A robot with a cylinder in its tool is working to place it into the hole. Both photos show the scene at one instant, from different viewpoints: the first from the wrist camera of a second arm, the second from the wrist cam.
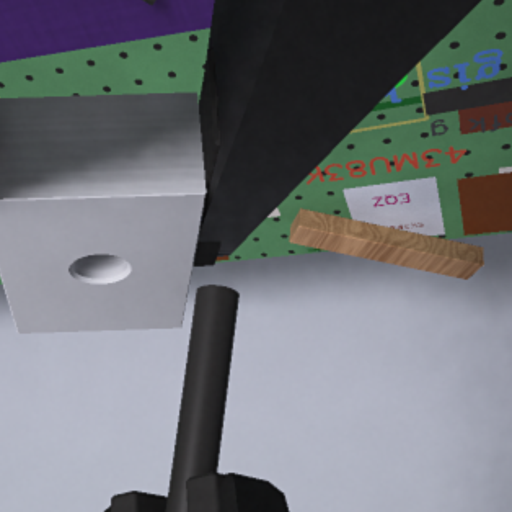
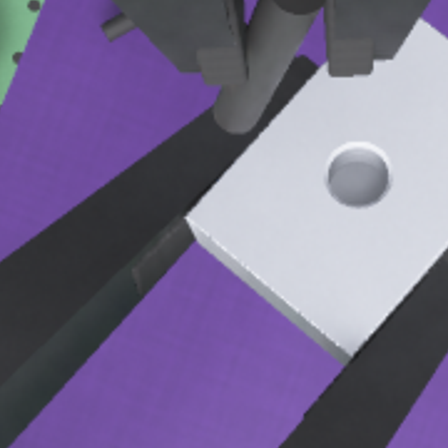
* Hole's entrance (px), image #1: (100, 269)
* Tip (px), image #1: (217, 293)
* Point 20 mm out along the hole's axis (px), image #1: (104, 394)
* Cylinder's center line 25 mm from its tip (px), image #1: (194, 466)
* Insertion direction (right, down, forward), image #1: [-0.04, -0.94, 0.35]
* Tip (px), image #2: (236, 111)
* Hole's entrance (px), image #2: (358, 174)
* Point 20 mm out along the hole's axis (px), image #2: (361, 128)
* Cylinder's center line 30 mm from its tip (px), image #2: (275, 32)
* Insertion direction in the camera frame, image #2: [0.01, 0.24, 0.97]
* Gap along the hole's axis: 7.2 mm
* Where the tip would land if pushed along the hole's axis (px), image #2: (240, 128)
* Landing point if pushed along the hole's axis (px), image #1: (213, 248)

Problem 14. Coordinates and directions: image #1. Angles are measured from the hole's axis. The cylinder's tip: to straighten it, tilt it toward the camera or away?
Away, by 6°.

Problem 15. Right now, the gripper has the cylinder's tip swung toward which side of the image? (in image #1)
Right

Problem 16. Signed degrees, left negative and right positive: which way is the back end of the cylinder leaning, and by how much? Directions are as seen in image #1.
-11°

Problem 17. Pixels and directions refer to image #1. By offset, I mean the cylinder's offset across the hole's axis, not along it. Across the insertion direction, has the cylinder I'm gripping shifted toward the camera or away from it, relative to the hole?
It has shifted toward the camera.

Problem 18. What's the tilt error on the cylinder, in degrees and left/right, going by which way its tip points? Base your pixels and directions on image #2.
12° left

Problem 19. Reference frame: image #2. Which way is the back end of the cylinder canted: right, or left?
It's canted right.

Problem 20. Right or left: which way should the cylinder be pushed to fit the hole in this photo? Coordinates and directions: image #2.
It should be pushed to the right.
